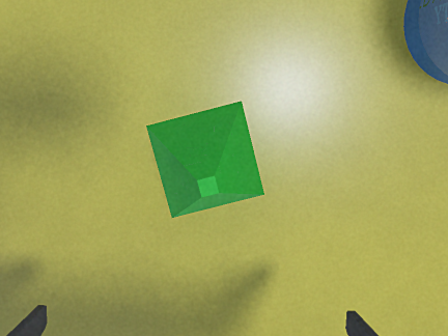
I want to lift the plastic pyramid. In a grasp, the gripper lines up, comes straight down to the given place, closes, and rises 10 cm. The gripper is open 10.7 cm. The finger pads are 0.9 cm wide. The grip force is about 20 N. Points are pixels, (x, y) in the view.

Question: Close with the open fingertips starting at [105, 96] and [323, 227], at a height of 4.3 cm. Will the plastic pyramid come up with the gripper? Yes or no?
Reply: No
